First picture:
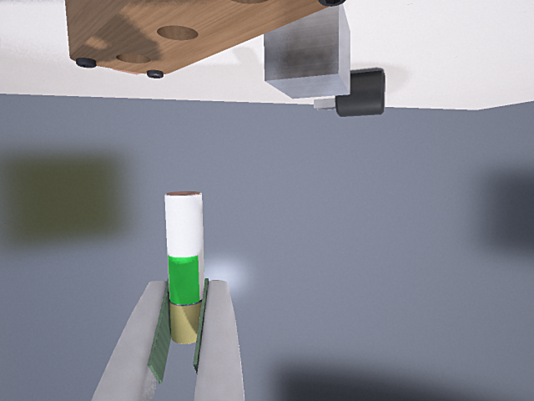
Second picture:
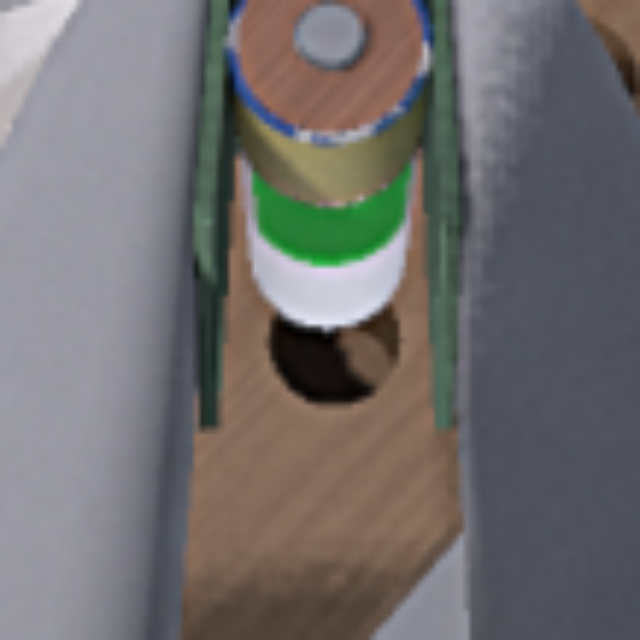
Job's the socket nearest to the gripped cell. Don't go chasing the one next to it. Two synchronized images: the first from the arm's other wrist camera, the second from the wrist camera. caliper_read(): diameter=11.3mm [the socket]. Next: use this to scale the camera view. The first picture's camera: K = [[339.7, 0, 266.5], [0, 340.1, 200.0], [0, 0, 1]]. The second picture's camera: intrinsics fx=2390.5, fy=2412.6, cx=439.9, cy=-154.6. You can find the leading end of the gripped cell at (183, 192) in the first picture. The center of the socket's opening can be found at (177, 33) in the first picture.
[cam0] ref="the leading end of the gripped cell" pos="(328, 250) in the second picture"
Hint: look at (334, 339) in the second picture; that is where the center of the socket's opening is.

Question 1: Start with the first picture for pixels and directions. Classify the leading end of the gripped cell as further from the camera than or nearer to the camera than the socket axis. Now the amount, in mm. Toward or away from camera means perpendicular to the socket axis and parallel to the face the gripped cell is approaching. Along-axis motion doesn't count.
nearer, 2.8 mm
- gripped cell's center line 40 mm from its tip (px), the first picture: (188, 323)
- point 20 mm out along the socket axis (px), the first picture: (181, 106)
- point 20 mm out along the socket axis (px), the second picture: (333, 288)
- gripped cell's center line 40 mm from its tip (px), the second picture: (329, 66)
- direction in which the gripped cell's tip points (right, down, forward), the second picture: [-0.05, 0.39, 0.92]
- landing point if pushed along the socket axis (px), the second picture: (332, 374)
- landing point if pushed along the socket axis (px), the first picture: (175, 29)
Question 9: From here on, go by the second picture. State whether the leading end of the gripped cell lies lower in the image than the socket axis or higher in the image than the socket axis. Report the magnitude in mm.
lower, 2.9 mm
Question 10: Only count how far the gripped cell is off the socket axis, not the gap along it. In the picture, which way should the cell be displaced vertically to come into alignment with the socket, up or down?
Up
